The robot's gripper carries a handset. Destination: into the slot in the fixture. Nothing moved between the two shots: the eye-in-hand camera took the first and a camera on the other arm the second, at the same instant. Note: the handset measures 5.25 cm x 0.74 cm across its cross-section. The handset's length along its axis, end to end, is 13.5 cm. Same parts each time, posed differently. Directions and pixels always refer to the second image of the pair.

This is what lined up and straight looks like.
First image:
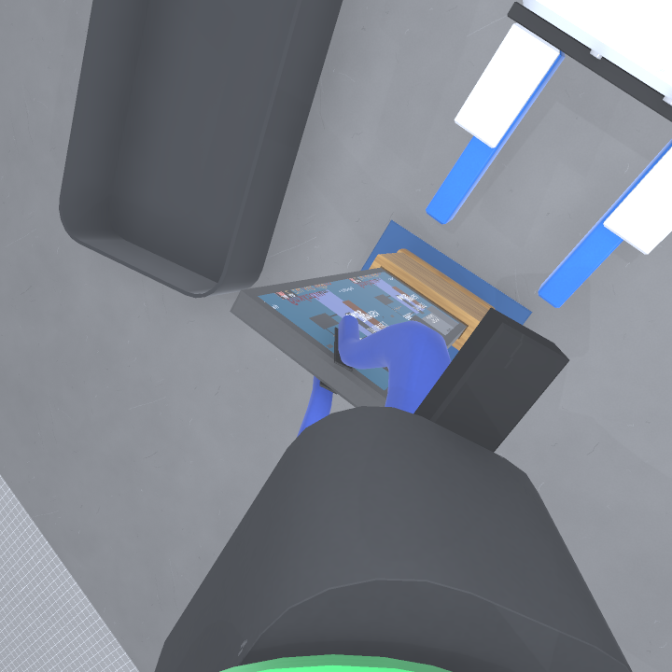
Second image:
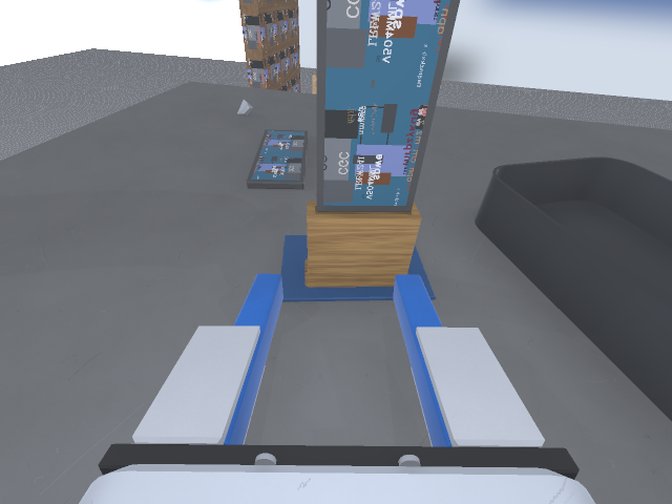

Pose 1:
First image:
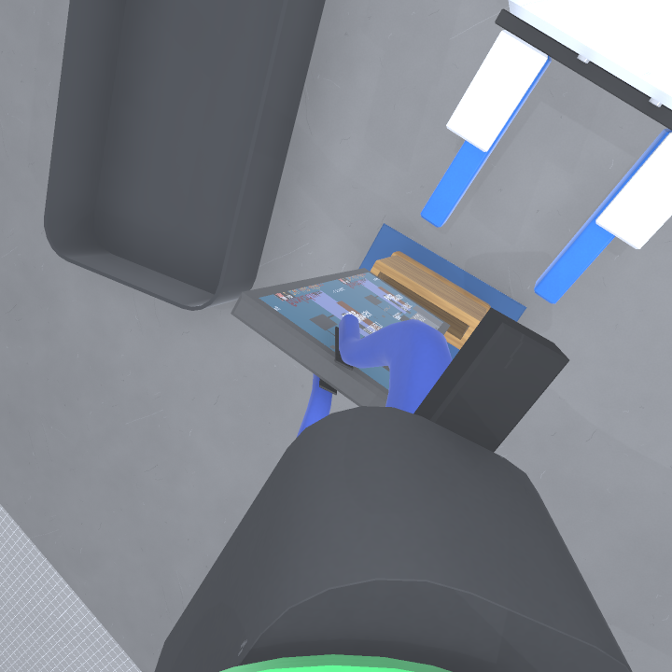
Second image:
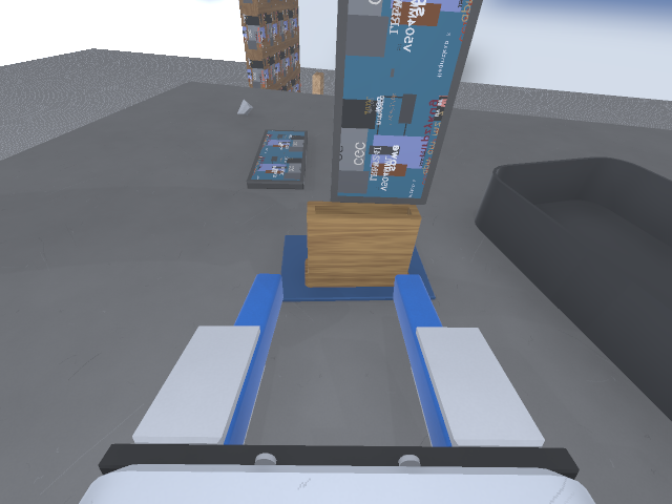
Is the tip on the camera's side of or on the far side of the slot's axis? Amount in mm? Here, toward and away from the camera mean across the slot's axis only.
far side, 3.6 mm
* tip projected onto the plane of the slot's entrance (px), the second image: [376, 208]

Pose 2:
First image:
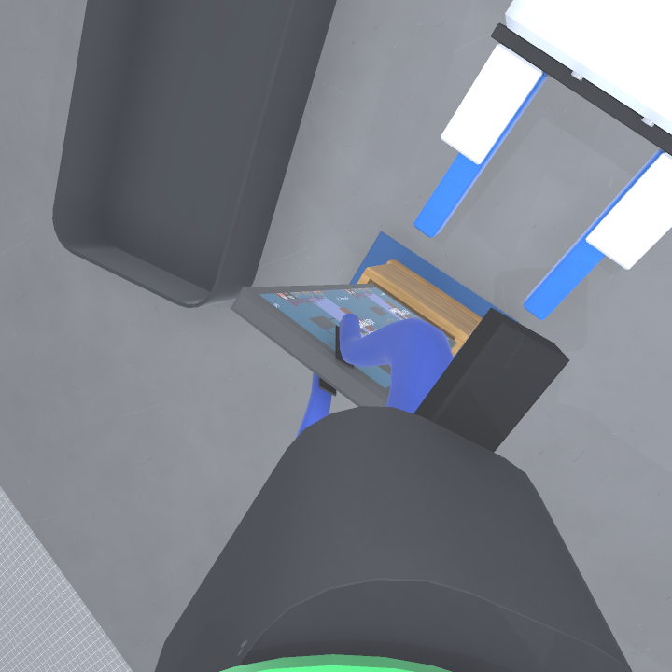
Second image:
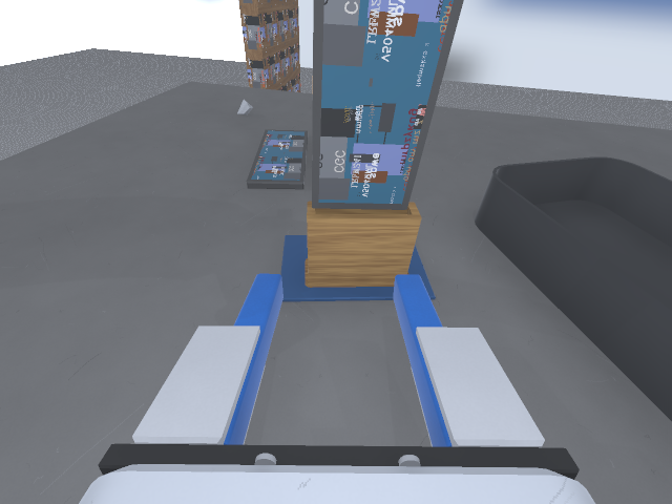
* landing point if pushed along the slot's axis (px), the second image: [358, 209]
